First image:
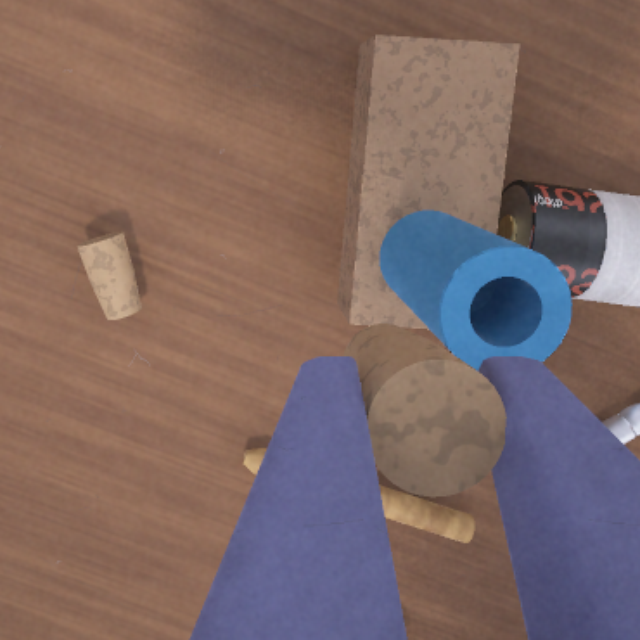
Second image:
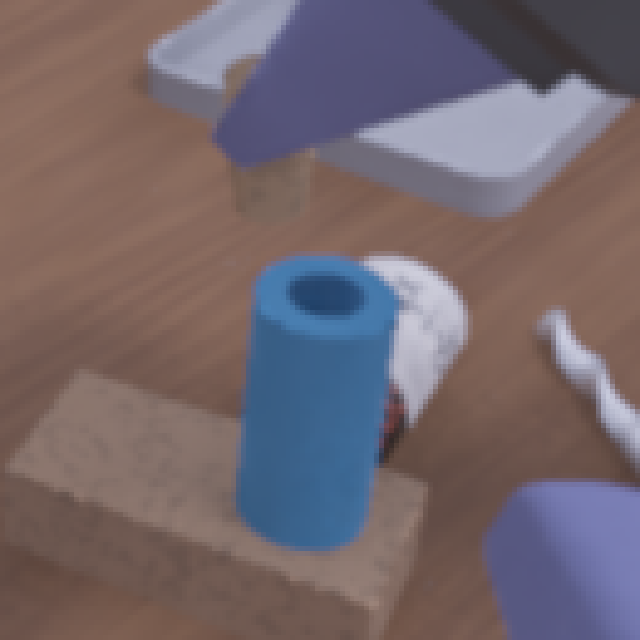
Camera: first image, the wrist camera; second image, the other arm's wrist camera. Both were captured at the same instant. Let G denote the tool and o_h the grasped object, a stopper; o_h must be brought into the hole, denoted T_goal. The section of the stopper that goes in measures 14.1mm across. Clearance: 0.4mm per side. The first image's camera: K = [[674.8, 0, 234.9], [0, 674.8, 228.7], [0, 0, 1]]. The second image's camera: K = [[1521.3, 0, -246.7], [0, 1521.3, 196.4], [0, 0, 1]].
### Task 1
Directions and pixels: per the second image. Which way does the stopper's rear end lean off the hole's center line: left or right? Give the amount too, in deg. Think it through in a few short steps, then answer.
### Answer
Tip at x=270, y=205
10 mm back along its center line: x=270, y=154
If it were straight, that would be at x=274, y=155
The difference has a component of 4.5 px left
At about 6.36 px/mm, that's 4.5 / 6.36 = 0.7 mm
Its rear end leans asin(0.7 / 10) = 4° that way, so its tip points right
Answer: 4° left
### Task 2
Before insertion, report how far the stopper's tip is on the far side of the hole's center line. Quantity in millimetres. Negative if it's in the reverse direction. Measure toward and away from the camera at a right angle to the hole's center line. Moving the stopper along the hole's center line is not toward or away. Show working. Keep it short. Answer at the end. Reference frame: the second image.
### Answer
The second image: tip at x=270, y=205, hole at x=326, y=294
The first image: tip at x=382, y=362, hole at x=506, y=312
Let g be the gap along the axis, d the offset away from the second image's camera, and s the offset to the right in the second image
s ≈ -11.3 mm
In the second image it looks 13.7 mm out along the axis: 0.8 g + 0.6 d + 0.01 s = 13.7
In the first image it looks 15.9 mm across the axis (down is positive): -0.72 d + 0.69 s = 15.9
Solving: g = 42.0 mm, d = -32.9 mm
Answer: -32.9
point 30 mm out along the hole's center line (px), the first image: x=579, y=363
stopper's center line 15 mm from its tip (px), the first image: x=410, y=397
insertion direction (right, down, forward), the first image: [0.00, -0.15, 0.99]
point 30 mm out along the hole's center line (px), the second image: x=342, y=167
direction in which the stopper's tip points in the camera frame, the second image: [0.16, 0.85, 0.50]
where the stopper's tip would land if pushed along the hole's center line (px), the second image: x=252, y=394
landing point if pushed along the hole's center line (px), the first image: x=338, y=291
